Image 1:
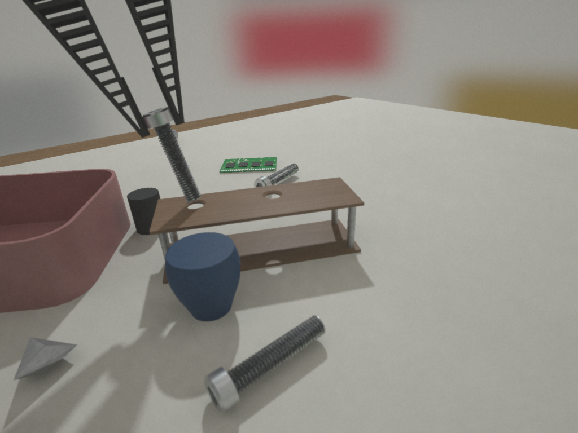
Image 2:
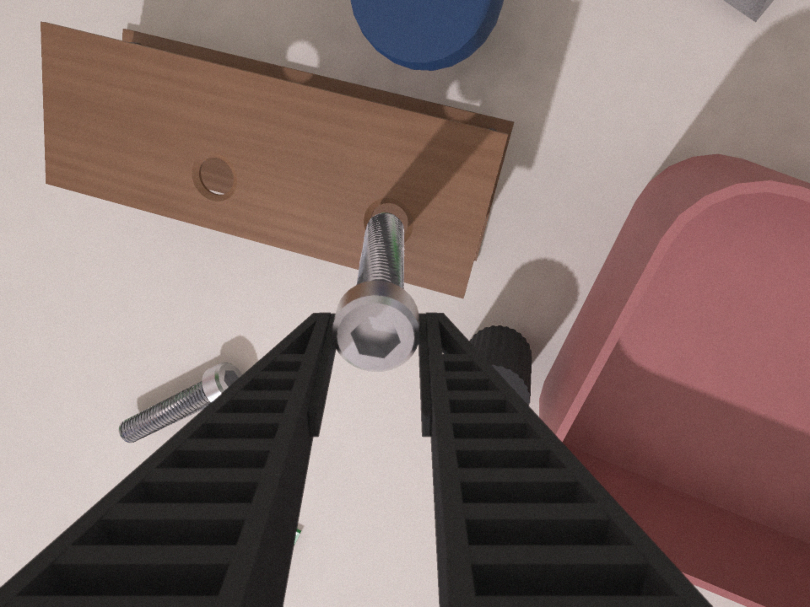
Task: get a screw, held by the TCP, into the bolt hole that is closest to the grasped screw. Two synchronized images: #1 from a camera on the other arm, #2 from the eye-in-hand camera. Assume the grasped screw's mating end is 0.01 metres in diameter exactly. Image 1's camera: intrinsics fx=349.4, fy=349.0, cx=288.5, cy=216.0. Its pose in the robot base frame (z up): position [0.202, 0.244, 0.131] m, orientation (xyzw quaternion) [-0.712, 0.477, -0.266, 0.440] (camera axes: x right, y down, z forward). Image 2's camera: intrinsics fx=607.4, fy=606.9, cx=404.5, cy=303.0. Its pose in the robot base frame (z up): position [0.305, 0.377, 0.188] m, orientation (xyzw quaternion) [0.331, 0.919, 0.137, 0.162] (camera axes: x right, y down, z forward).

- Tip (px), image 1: (194, 198)
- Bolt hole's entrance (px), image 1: (195, 204)
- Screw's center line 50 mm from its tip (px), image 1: (159, 121)
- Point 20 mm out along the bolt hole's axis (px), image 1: (189, 174)
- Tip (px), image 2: (385, 229)
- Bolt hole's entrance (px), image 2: (388, 223)
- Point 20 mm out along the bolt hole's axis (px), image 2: (368, 243)
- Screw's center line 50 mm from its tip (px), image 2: (377, 321)
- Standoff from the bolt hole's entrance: 3.4 mm
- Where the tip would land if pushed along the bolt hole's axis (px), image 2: (388, 226)
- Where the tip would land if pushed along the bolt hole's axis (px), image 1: (195, 203)
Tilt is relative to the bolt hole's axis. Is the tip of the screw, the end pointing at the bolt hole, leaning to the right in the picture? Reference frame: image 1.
Yes
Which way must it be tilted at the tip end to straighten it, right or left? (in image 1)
left
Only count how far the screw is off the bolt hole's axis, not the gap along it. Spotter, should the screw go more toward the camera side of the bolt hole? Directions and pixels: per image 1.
Yes
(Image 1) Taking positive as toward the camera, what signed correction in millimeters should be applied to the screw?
+0.9 mm
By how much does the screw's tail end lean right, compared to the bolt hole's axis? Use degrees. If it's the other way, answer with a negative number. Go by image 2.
12
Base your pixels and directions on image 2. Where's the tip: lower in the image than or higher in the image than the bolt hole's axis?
Lower
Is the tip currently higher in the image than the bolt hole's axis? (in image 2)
No
